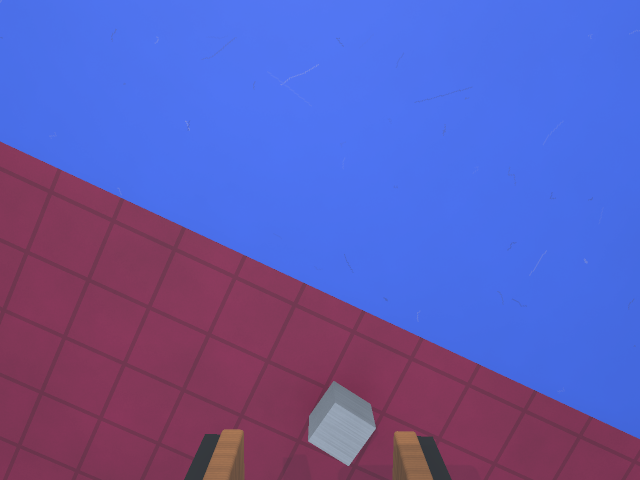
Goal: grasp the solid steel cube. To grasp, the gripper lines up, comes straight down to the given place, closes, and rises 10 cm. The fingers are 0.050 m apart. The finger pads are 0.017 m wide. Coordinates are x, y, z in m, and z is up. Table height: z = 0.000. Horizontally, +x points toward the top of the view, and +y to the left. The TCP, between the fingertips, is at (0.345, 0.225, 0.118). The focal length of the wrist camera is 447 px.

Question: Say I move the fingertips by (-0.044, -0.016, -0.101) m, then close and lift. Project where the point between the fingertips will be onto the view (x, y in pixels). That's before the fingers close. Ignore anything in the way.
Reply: (347, 422)

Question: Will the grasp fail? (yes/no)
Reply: no

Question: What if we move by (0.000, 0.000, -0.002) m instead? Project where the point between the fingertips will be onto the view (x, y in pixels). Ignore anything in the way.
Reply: (318, 454)

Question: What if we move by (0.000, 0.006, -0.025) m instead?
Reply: (302, 419)
